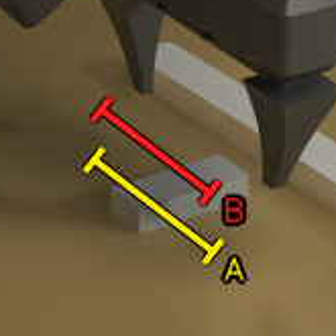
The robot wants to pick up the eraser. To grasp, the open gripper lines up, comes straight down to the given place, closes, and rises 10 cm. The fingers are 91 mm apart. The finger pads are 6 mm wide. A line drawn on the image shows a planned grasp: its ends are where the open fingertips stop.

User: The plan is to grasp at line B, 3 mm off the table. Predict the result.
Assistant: A finger hits the eraser on the way in.
